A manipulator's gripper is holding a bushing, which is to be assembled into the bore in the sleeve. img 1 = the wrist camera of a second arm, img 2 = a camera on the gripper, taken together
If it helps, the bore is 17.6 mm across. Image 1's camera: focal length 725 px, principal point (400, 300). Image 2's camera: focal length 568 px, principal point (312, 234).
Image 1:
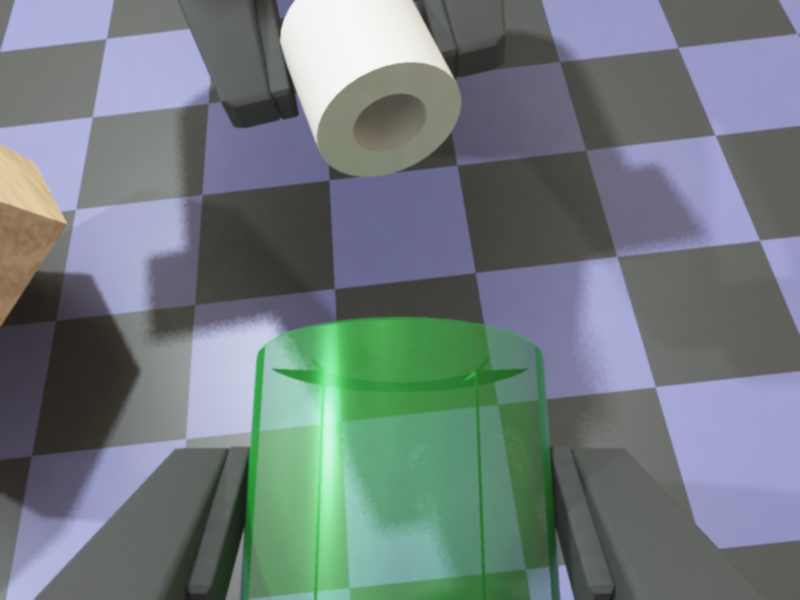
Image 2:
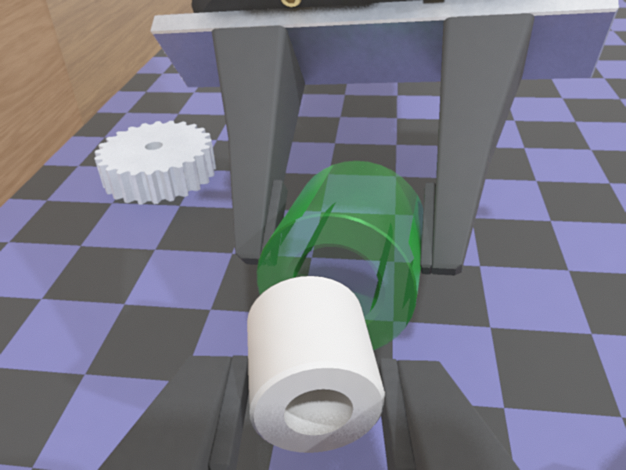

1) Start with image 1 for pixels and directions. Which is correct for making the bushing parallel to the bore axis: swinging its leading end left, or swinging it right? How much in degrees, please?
left, 19°
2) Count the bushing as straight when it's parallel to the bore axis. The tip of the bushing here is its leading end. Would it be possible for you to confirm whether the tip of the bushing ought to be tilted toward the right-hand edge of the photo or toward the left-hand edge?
It ought to be tilted toward the left-hand edge.
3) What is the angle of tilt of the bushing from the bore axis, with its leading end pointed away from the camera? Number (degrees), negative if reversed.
-10
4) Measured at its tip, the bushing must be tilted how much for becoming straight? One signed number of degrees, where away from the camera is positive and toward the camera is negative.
+10°
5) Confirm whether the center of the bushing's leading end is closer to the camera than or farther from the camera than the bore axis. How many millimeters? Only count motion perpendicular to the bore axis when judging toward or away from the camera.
closer, 9.5 mm
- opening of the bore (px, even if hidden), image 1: (399, 361)
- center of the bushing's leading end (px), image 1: (390, 123)
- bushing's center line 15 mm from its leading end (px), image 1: (351, 38)
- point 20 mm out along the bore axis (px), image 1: (399, 205)
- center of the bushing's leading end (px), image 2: (305, 321)
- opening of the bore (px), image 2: (334, 289)
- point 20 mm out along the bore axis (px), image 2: (310, 350)
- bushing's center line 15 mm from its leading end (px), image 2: (317, 401)
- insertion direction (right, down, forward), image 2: [0.23, -0.43, 0.87]
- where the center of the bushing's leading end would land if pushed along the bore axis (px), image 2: (337, 246)
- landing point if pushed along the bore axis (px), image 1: (389, 336)
